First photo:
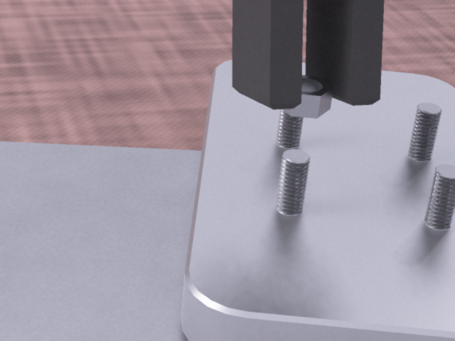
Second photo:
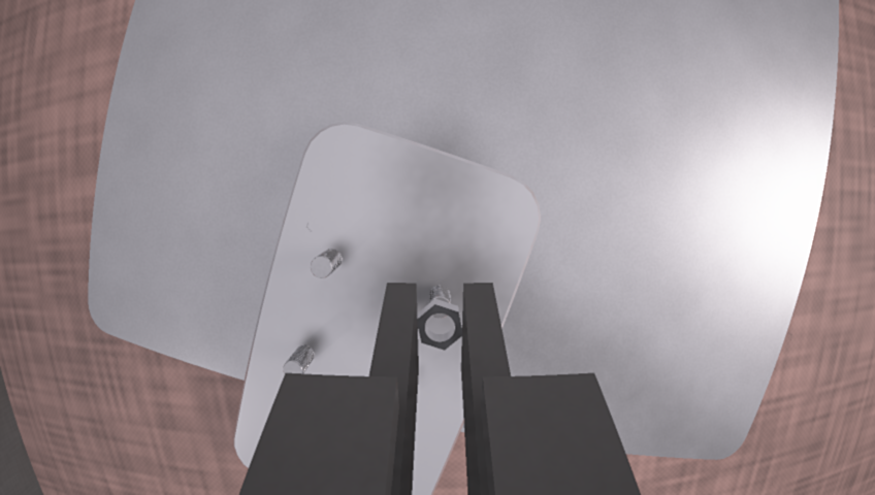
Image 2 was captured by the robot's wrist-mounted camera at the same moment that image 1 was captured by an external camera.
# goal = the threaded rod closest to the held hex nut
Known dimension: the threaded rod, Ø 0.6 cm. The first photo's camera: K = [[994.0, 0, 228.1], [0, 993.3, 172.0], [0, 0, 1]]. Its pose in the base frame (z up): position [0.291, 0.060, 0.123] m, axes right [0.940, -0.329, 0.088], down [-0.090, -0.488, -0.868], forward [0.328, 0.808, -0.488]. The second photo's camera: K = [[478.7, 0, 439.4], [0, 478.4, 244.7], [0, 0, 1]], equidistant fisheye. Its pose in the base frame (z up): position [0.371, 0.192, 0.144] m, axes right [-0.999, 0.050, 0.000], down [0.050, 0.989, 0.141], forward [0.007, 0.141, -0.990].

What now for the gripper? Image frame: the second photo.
It's lined up and straight, so slide it straight on.
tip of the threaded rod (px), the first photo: [296, 155]
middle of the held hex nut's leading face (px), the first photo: [303, 107]
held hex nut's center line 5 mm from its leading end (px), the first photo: [306, 85]
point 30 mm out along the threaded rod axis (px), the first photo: [315, 19]
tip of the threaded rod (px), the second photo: [439, 307]
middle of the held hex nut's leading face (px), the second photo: [439, 320]
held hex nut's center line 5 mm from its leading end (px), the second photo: [439, 327]
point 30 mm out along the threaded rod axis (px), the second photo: [439, 349]
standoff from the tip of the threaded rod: 11.0 mm
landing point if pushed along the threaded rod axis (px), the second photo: [439, 308]
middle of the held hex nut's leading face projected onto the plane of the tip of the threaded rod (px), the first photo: [296, 155]
